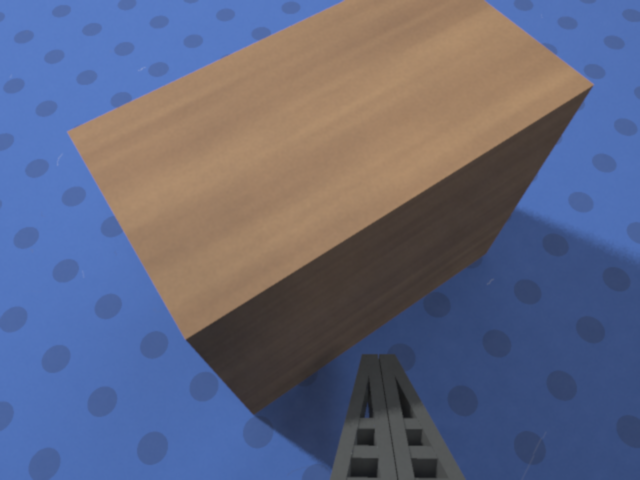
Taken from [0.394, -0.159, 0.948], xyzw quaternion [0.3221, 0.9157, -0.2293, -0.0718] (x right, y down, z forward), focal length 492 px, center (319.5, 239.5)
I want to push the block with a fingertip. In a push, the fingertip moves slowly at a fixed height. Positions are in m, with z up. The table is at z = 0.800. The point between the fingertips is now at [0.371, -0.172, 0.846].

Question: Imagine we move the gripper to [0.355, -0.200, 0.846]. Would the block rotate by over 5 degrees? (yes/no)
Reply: no

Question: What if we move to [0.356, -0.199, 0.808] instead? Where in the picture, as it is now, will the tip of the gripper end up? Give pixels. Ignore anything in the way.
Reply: [344, 294]

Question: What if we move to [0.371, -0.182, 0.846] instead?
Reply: [346, 329]

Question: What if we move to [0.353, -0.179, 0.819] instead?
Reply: [402, 327]
